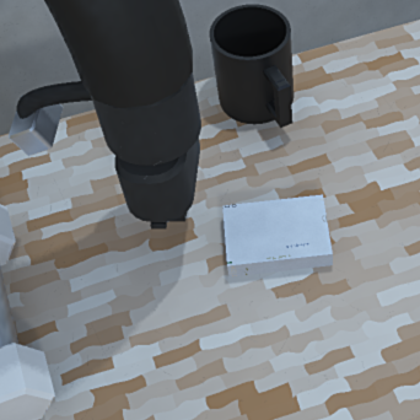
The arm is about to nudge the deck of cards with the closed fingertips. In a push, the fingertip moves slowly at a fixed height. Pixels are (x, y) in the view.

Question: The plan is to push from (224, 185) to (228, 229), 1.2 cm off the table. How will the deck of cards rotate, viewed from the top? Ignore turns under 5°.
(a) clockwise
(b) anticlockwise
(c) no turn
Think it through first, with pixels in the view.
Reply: In the view, it goes mostly down.
The center of mass is at (276, 235).
The push's line passes left of the center of mass.
Pushing down, left of the center of mass, turns it counterclockwise.
Answer: b
